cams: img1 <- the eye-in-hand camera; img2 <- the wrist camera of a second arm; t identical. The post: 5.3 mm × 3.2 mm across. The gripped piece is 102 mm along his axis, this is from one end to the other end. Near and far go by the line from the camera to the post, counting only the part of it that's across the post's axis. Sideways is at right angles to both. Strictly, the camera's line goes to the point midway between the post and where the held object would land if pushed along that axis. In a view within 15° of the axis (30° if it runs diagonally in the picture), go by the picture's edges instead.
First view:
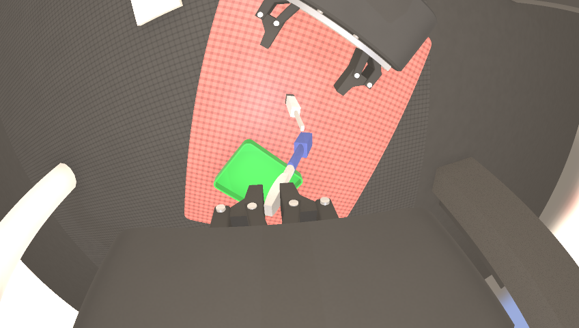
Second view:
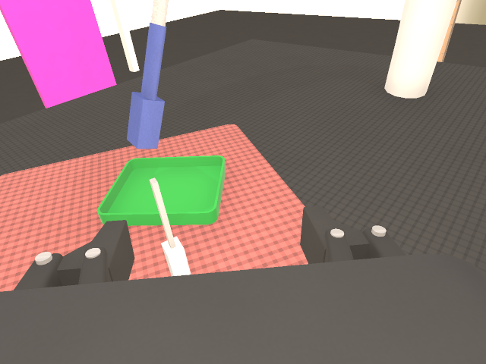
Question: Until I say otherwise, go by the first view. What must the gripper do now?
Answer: Tilt the gripped piece's tail end 19.4° right and 10.6° away from the camera, pivoting on its leading end. Twist it 9.1° clockwise, as seen from its tail end. Shift the gripped piece 0.6 mm right and 1.1 mm towards the camera. Then guide it straight on.
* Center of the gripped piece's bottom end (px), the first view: (306, 139)
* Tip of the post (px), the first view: (302, 128)
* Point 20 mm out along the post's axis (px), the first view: (306, 136)
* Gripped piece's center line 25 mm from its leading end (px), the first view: (300, 150)
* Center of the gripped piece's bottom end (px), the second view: (142, 144)
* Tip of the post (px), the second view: (153, 180)
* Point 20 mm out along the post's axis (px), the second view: (144, 149)
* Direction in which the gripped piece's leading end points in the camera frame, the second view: [-0.25, 0.89, 0.39]
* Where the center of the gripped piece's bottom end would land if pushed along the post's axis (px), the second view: (152, 179)
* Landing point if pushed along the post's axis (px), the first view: (302, 129)
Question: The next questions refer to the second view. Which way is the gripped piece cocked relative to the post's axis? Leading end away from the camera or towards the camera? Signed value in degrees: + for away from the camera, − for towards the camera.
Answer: -4.6
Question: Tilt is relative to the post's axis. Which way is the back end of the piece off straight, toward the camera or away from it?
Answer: Away from the camera, by 4.6°.
